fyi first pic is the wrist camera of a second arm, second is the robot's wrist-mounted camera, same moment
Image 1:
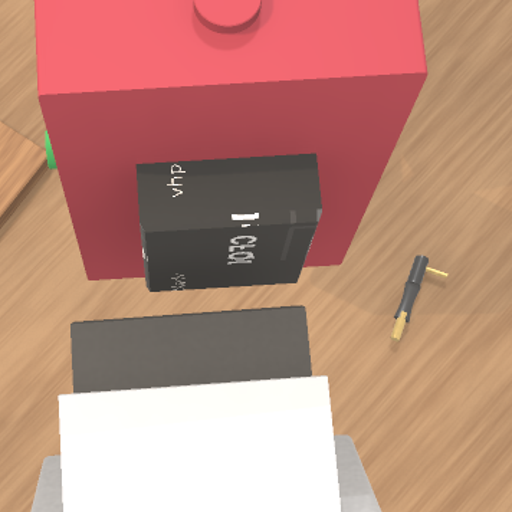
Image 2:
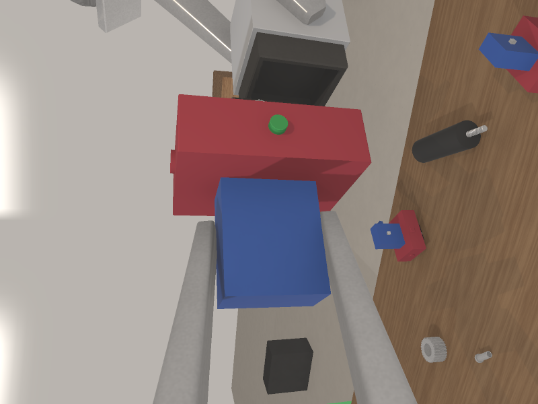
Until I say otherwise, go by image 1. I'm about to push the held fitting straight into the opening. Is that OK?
No. Shift the held fitting 6 mm left and 10 mm farther from the camera. Then push it straight in.
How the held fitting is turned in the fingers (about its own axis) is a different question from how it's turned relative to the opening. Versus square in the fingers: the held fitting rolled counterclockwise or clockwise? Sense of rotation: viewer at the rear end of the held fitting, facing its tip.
Clockwise
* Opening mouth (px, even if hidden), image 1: (189, 345)
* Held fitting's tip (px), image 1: (227, 259)
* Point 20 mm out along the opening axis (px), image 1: (179, 203)
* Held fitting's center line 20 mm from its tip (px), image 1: (215, 110)
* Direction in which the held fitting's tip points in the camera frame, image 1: [0.07, 0.98, -0.20]
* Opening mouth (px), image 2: (290, 92)
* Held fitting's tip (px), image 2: (258, 119)
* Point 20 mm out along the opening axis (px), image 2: (297, 146)
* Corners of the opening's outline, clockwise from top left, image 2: (264, 61), (339, 71), (312, 117), (247, 111)
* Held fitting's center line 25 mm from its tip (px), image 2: (263, 190)
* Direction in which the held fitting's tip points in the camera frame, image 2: [-0.08, -0.91, 0.42]
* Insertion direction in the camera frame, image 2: [-0.08, -0.91, 0.42]
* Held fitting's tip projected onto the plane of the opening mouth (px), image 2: (256, 99)
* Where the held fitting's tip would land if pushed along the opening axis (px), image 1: (232, 319)
